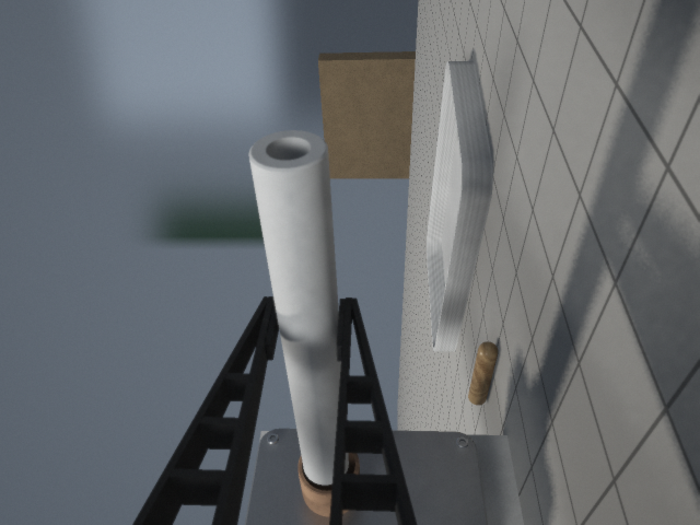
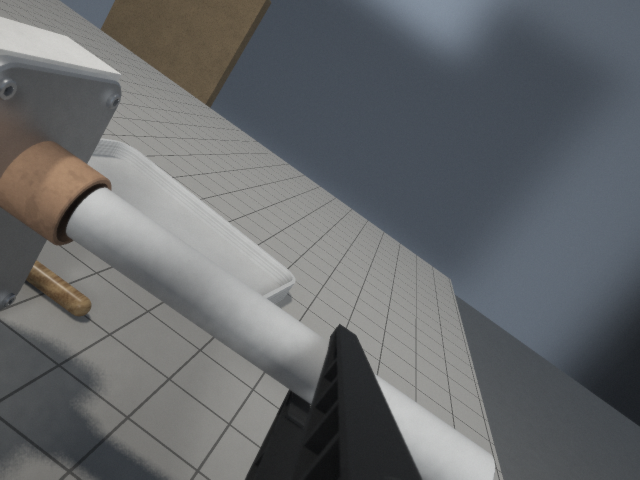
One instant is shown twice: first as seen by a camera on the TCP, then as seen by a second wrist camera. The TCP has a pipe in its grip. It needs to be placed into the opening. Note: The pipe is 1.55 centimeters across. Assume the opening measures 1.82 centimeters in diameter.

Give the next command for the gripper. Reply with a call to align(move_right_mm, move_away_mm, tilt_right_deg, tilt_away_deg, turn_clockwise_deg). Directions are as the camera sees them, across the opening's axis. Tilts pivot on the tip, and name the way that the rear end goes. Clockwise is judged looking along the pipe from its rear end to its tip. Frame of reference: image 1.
align(0.8, -0.1, 0, 0, 0)
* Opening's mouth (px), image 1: (328, 464)
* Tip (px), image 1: (326, 463)
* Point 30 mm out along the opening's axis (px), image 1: (322, 416)
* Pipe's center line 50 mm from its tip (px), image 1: (315, 372)
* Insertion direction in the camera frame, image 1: [0.03, 0.74, 0.67]
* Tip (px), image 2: (88, 212)
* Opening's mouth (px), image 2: (83, 212)
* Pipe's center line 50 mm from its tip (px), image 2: (249, 324)
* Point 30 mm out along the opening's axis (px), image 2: (179, 279)
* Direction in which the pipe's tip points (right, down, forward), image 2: [-0.82, -0.57, -0.01]
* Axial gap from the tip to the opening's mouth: 1 mm
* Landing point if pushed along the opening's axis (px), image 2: (85, 210)
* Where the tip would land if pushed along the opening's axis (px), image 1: (326, 464)
